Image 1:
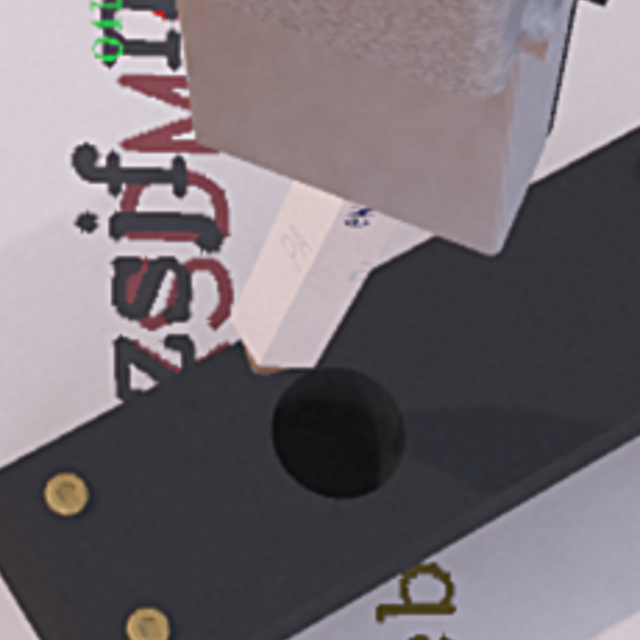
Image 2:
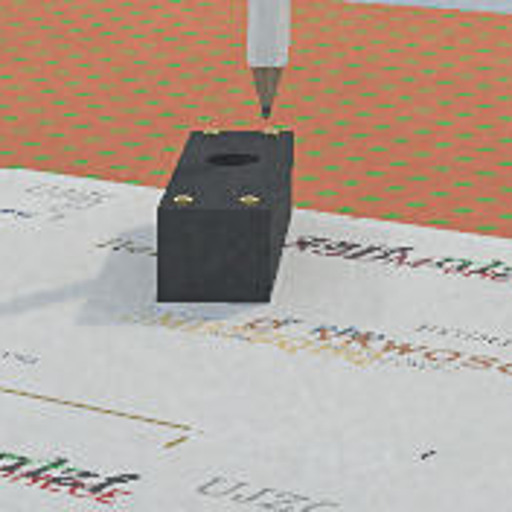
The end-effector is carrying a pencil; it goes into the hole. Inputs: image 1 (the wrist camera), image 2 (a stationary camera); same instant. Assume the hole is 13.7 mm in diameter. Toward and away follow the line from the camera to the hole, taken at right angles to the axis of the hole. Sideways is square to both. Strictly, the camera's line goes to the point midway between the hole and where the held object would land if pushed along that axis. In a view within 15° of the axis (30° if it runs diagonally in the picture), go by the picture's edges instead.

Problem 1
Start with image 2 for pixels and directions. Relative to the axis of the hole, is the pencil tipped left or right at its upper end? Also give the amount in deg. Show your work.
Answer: Leading end at (266,119)
20 mm back along its center line: (268,36)
If it were straight, that would be at (267,36)
The difference has a component of 0.8 px right
At about 4.17 px/mm, that's 0.8 / 4.17 = 0.2 mm
Its upper end leans asin(0.2 / 20) = 1° that way, so its leading end points left
Final answer: 1° right
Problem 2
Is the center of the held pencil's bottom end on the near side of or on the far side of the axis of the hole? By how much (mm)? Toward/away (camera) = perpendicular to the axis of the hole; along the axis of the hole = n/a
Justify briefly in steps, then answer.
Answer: Image 2: leading end at (266,119), hole at (232,159)
Image 1: leading end at (258,371), hole at (339,433)
Let g be the gap along the axis, d the offset away from image 2's camera, and s the offset to the right in image 2
s ≈ 8.0 mm
In image 2 it looks 9.7 mm out along the axis: 0.98 g + 0.22 d = 9.7
In image 1 it looks 0.6 mm out along the axis: 0.35 g - 0.87 d + 0.34 s = 0.6
Solving: g = 8.6 mm, d = 5.9 mm
Final answer: 5.9 mm to the far side
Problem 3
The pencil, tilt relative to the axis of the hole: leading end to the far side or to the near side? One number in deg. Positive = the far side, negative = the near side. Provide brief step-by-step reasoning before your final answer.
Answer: If it were straight, the pencil would be seen about 78° from end-on
It's seen about 77° from end-on
Its upper end leans 78 - 77 = 1° to the near side, so its leading end points to the far side
Final answer: +1
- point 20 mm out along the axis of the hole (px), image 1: (381,369)
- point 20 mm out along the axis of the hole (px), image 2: (233,77)
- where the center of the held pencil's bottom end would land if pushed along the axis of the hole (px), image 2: (265,153)
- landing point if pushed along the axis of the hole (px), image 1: (244,398)
